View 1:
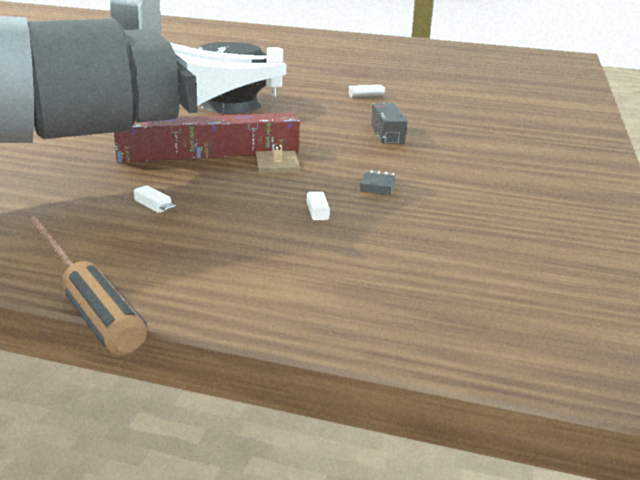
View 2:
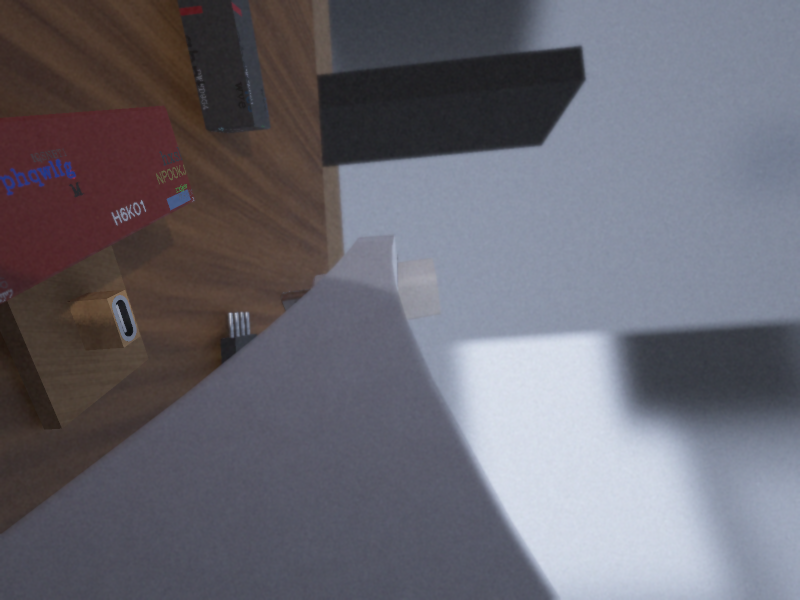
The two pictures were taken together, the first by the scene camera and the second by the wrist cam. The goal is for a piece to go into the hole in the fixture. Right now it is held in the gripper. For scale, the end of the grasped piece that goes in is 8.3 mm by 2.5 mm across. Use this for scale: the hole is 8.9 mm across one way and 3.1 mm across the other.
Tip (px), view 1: (273, 95)
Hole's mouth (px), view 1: (277, 147)
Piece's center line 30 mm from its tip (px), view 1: (275, 52)
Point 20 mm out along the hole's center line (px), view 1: (277, 121)
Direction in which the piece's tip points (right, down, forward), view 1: [-0.06, 0.92, 0.38]
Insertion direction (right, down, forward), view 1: [-0.04, 0.89, 0.45]
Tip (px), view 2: (286, 309)
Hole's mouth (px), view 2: (124, 318)
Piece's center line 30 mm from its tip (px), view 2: (425, 287)
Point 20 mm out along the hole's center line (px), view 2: (209, 311)
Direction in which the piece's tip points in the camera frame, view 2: [-0.99, 0.15, 0.05]
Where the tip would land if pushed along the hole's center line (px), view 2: (114, 322)
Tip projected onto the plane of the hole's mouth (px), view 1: (273, 147)
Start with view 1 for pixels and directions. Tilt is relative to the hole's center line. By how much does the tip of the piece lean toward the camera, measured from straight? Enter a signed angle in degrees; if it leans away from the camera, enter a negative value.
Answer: 4°
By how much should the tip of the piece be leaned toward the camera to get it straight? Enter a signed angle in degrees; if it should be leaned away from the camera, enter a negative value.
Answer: -4°
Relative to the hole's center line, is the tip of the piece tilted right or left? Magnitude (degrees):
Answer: Left, 2°
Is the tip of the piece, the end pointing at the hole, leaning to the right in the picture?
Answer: No
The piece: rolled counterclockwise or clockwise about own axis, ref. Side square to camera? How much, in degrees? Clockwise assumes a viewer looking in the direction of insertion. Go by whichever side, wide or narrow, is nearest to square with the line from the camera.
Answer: Unclear from this view: somewhere between 6° counterclockwise and 46° counterclockwise. I'd look again from closer, or from another side.
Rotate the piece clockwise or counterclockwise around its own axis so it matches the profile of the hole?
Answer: Clockwise
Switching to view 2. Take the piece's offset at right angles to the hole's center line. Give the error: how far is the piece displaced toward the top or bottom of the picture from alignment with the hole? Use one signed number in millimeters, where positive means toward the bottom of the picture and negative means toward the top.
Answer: +1 mm
